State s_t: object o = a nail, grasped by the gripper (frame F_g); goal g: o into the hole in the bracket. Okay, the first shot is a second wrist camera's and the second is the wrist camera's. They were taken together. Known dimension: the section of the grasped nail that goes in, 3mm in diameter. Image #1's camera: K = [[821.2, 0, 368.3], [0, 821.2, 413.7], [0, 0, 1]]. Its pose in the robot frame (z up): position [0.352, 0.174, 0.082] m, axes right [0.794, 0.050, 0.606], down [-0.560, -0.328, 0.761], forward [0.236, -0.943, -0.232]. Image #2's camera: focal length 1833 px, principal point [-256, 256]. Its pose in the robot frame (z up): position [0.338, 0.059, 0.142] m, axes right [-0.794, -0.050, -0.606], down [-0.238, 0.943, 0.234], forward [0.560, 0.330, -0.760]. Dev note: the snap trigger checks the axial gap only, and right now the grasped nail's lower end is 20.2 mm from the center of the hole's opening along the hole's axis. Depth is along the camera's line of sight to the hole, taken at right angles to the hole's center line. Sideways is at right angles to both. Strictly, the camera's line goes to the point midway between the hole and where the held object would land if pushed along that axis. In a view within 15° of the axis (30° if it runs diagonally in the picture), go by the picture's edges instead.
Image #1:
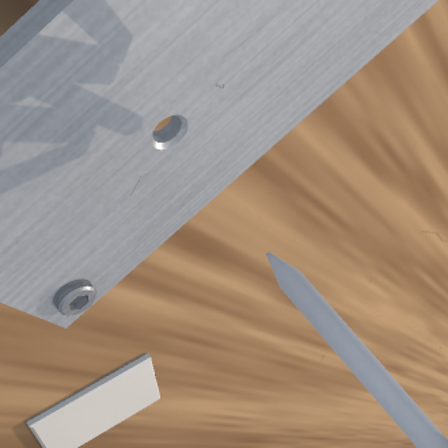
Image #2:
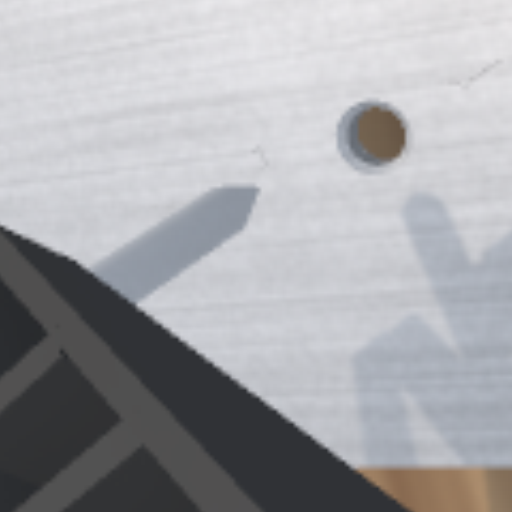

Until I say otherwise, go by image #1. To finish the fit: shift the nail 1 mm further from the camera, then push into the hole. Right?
Not yet. That move goes the wrong way. Swing the nail's back end 4° further from the camera, pivoting on its tip. Move the nail 1 mm nearer to the camera. Then guide it straight in.
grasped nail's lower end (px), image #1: [267, 253]
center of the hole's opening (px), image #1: [169, 132]
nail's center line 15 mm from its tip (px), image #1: [346, 344]
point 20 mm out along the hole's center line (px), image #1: [265, 250]
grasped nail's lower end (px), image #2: [255, 190]
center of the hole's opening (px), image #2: [373, 138]
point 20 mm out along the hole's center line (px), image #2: [258, 199]
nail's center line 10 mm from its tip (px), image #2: [182, 239]
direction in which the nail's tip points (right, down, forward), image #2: [0.62, -0.30, 0.73]
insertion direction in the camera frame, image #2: [0.61, -0.23, 0.76]
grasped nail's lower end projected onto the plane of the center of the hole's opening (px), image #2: [371, 129]
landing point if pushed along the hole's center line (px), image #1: [172, 134]
